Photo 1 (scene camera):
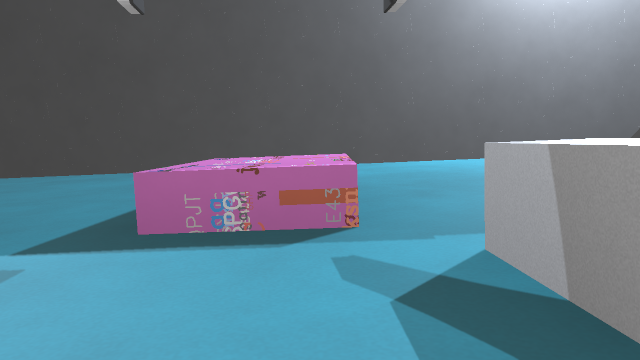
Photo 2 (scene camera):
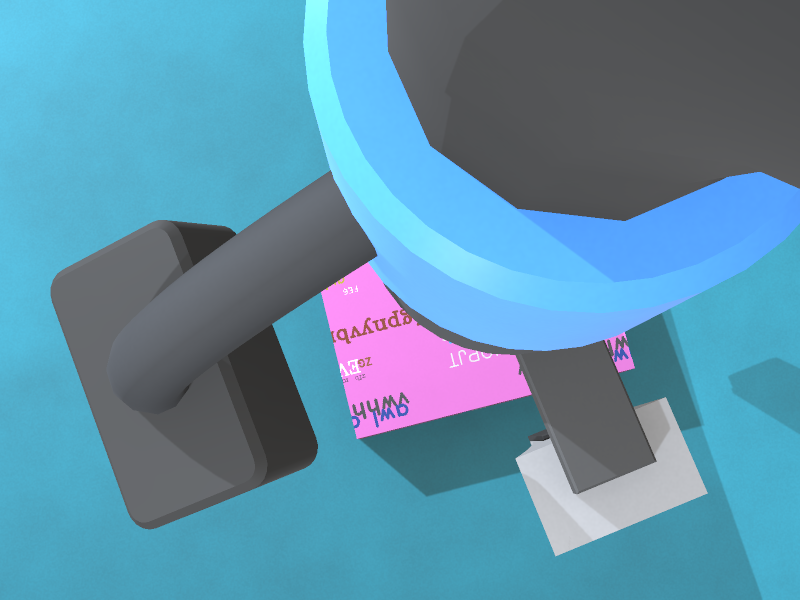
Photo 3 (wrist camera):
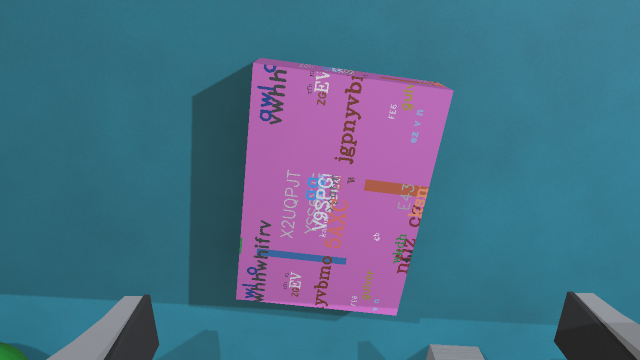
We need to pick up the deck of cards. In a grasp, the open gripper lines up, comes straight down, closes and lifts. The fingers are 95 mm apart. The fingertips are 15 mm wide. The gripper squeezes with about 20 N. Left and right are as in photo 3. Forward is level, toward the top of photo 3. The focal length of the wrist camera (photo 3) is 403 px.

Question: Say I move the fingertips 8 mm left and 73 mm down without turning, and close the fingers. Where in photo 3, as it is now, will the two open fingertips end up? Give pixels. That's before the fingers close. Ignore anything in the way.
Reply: (200, 193) and (437, 192)

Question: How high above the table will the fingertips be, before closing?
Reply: 4 mm

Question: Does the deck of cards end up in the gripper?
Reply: Yes

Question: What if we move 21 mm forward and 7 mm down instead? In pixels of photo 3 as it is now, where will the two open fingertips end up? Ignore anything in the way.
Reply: (153, 223) and (561, 221)

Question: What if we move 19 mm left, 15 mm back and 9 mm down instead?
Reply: (105, 342) and (459, 340)

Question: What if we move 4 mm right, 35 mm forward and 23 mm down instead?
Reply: (182, 147) and (553, 146)

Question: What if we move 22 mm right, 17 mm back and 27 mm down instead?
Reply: (267, 303) and (570, 301)

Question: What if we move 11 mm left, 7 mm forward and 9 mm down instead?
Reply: (120, 271) and (502, 269)
